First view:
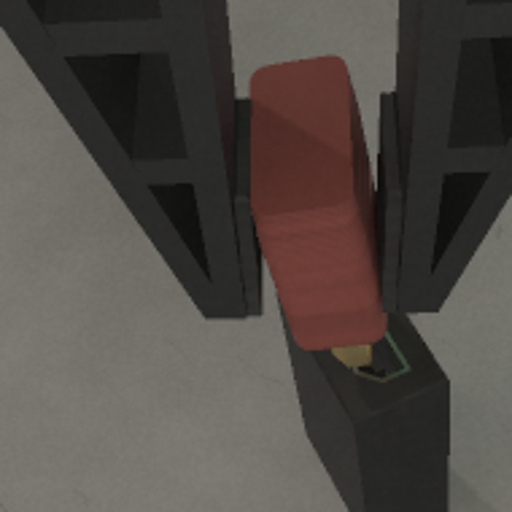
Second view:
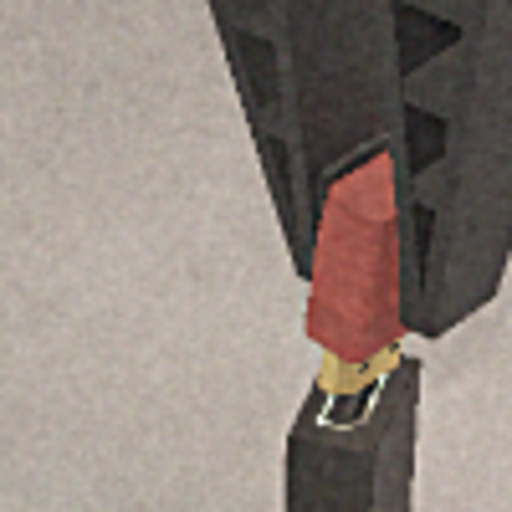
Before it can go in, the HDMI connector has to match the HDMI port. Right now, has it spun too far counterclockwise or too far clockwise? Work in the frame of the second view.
clockwise

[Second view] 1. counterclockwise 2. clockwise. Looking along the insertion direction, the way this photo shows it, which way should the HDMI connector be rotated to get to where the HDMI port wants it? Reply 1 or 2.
1

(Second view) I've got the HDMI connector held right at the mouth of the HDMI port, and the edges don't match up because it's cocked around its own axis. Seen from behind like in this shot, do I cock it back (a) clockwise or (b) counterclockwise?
b

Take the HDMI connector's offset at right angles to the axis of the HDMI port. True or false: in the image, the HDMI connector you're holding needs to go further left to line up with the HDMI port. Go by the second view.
True

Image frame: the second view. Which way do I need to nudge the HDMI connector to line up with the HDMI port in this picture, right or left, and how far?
Left, 1.0 mm

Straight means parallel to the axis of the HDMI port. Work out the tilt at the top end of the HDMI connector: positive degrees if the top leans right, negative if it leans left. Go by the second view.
+5.0°
